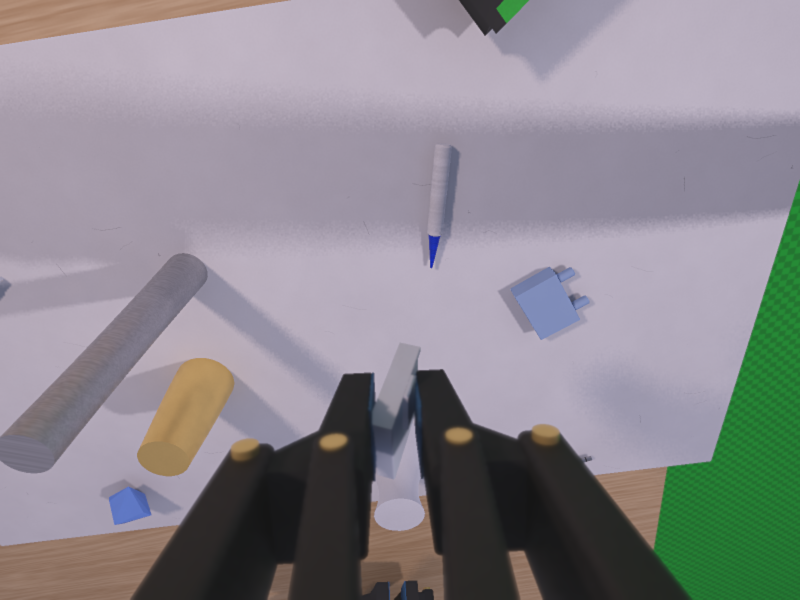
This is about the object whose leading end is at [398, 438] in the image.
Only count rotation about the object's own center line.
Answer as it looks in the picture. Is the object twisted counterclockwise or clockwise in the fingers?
Clockwise

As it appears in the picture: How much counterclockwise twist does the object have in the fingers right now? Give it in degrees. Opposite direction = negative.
-19.3

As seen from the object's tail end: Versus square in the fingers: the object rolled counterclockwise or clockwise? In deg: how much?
Clockwise, 19.3 degrees
